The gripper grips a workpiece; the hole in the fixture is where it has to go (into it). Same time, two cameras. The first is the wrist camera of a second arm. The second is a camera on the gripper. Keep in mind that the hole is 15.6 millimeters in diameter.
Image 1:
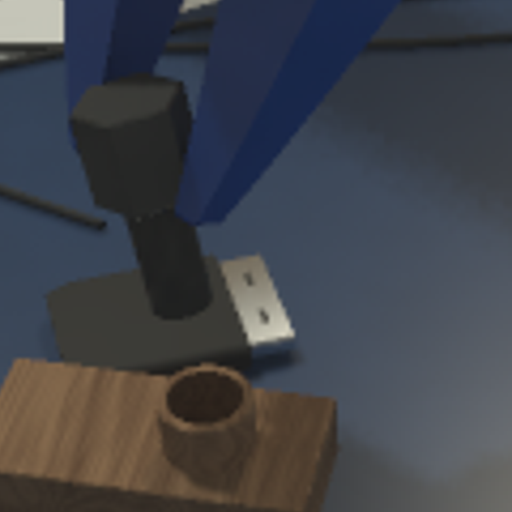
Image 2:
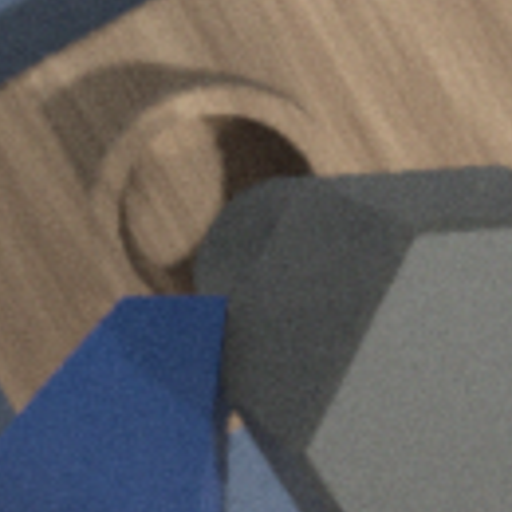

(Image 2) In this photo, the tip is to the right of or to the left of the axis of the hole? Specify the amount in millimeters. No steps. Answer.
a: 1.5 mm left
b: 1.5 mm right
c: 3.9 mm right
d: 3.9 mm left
c
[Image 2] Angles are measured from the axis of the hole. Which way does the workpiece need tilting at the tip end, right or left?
Right
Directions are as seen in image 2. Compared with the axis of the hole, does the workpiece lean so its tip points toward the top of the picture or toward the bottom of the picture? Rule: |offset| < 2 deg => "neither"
neither
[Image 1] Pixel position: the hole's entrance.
(204, 397)
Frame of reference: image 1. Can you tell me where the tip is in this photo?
(182, 302)
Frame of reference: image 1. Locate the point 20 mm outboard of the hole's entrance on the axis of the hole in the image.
(196, 320)
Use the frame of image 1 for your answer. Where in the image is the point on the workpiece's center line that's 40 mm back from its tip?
(129, 110)
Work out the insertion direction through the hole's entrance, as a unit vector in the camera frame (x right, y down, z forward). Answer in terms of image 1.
[0.01, 0.68, 0.74]
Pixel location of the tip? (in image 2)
(289, 272)
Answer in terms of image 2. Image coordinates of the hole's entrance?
(222, 217)
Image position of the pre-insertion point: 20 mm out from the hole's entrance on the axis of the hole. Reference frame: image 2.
(227, 260)
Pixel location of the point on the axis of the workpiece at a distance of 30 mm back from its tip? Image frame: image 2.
(440, 369)
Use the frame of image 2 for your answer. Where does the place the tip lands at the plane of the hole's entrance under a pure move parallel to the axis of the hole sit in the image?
(273, 222)
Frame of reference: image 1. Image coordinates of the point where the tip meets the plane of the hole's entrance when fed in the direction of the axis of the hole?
(192, 387)
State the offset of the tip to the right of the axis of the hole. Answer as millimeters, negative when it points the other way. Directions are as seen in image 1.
-2.2
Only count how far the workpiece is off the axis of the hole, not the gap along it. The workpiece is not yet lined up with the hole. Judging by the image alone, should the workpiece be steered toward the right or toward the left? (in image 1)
Toward the right
